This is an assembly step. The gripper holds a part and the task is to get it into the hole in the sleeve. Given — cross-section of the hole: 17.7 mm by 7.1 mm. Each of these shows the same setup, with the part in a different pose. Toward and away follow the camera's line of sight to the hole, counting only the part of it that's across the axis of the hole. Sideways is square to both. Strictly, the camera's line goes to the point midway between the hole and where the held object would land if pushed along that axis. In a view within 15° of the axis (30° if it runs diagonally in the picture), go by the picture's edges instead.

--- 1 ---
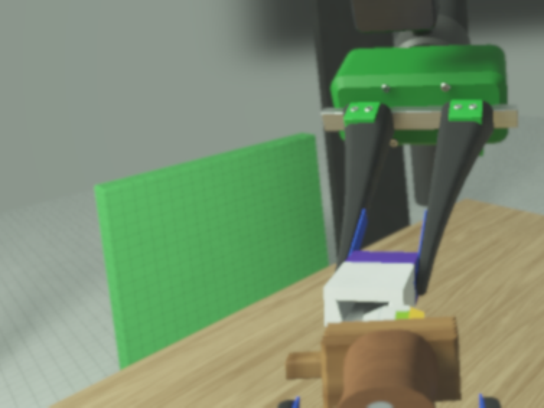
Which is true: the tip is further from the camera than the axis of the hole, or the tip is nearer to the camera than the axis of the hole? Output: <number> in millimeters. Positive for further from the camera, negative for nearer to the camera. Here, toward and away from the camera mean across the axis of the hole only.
-15
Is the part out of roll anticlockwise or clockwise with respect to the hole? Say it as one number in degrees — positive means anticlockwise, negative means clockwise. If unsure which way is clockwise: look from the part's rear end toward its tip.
0.7
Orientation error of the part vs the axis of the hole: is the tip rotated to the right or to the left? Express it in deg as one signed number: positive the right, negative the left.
-8.5

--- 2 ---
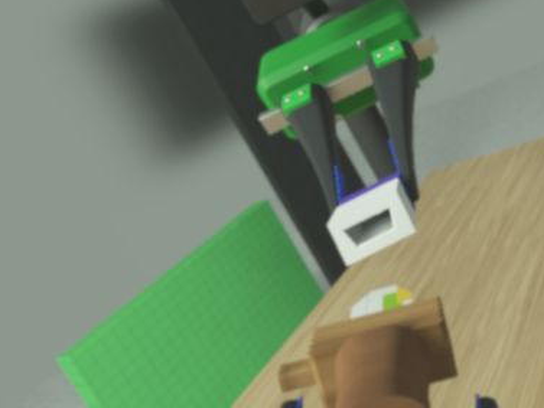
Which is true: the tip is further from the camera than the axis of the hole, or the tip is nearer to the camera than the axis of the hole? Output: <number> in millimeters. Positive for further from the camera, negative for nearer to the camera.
8
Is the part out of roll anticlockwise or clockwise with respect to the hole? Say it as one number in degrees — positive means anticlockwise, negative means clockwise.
-12.8
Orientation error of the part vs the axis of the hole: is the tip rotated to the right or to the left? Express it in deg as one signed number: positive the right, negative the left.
-4.4

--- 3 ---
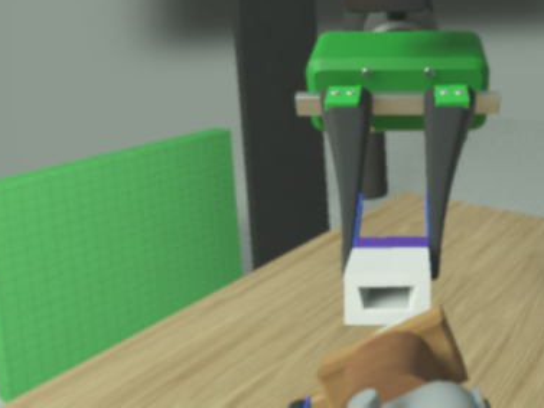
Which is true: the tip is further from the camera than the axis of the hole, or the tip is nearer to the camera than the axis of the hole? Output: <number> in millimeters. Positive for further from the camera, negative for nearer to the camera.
4
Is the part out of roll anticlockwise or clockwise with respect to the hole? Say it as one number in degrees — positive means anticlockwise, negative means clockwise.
22.2
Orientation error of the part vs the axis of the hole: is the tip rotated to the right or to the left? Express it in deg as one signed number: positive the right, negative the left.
-0.9

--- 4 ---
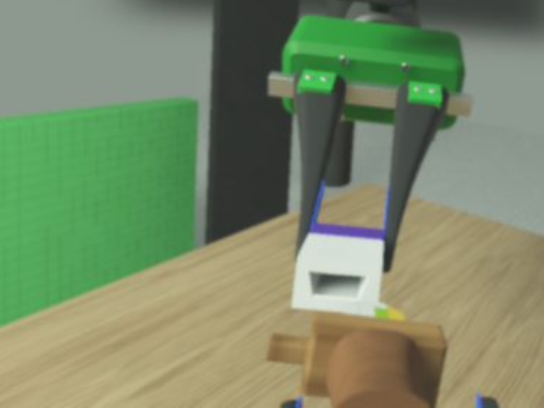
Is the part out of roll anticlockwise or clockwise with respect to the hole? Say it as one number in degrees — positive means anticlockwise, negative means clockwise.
-4.5
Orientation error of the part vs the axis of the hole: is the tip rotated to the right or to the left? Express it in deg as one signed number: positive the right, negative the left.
-4.7

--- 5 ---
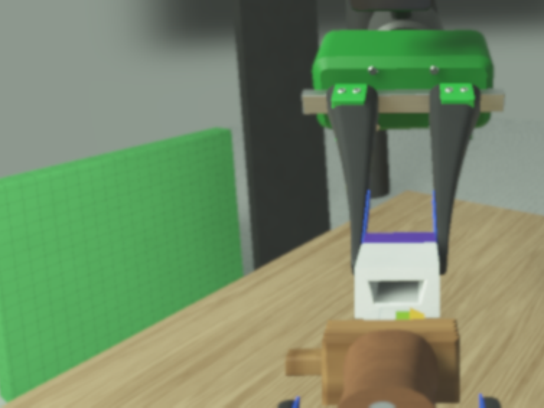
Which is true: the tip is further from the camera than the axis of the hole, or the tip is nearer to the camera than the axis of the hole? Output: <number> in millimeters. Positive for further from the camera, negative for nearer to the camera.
0
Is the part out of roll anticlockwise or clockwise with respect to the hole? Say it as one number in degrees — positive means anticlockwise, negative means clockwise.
0.0
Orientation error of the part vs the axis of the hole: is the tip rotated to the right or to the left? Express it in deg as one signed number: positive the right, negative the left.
0.0

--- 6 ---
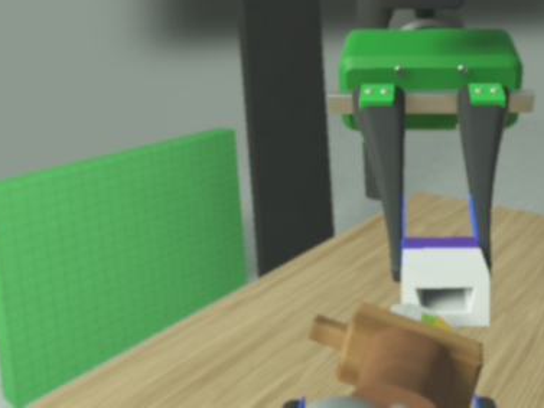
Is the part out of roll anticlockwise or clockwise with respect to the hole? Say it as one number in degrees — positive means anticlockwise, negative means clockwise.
-16.8
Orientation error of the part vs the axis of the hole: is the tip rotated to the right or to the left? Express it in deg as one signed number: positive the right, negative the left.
6.8

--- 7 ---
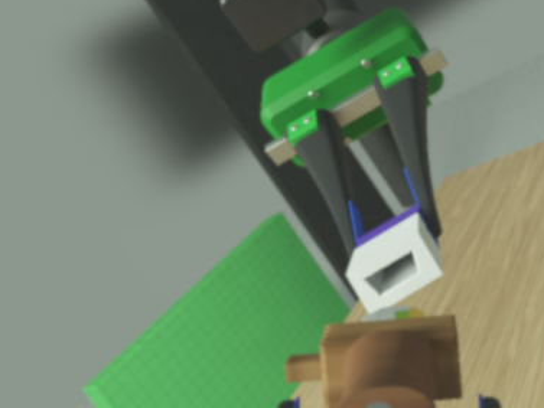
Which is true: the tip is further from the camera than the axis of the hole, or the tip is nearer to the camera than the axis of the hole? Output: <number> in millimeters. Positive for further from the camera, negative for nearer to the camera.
5
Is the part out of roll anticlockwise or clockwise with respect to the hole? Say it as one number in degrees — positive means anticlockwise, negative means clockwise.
-26.4
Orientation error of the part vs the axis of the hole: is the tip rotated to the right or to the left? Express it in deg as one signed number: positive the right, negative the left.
-0.4

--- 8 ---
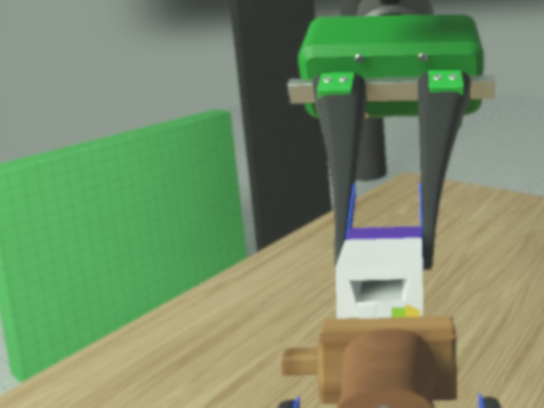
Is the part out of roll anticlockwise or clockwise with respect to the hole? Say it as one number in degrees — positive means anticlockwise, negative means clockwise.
-0.8
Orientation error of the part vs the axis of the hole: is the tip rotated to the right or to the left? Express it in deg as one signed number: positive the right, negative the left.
-1.2
